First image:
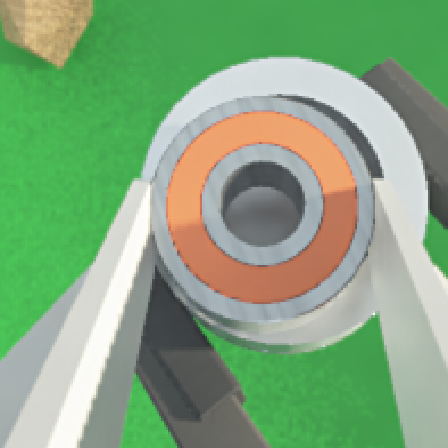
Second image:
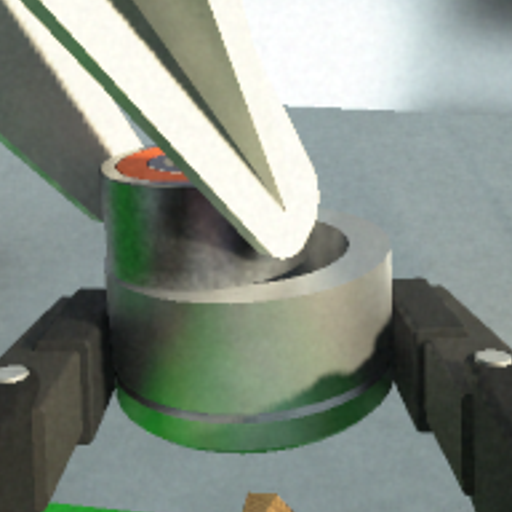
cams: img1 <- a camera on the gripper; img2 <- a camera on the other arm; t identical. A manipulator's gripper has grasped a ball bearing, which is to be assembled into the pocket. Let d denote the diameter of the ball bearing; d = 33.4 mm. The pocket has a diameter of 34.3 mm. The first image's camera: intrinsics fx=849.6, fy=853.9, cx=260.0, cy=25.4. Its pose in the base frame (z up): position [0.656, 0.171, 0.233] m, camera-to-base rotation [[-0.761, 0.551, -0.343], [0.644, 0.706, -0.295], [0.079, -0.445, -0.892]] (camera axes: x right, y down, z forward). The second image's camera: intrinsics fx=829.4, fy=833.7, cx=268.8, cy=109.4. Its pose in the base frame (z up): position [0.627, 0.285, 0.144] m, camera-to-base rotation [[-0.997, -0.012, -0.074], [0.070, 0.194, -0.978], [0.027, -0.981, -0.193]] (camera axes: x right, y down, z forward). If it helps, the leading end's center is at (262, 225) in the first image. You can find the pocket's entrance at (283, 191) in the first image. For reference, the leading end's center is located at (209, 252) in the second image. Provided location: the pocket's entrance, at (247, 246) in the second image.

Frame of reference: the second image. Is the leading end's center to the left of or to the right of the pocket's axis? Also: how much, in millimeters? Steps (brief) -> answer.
Leading end at (209, 252), pocket at (247, 246)
Gap along the axis ≈ 0.1 mm
Pushed straight in, it lands at (209, 252)
Its miss has a component of 38.3 px left
Scale that way ≈ 5.97 px/mm
Offset = 38.3 / 5.97 = 6.4 mm
So: Left, 6.4 mm
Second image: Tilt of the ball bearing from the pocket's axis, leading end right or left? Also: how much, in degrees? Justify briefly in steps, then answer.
Leading end at (209, 252)
10 mm back along its center line: (205, 193)
If it were straight, that would be at (205, 193)
The difference has a component of 0.0 px right
At about 6.11 px/mm, that's 0.0 / 6.11 = 0.0 mm
Its tail end leans asin(0.0 / 10) = 0° that way
So: 0°
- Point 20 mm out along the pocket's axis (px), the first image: (287, 157)
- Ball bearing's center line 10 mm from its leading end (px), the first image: (262, 211)
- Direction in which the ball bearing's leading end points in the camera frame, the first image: [0.00, 0.42, 0.91]
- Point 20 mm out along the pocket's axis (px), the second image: (240, 129)
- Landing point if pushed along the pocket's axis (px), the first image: (262, 225)
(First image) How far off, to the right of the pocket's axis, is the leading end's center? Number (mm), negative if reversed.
-3.6
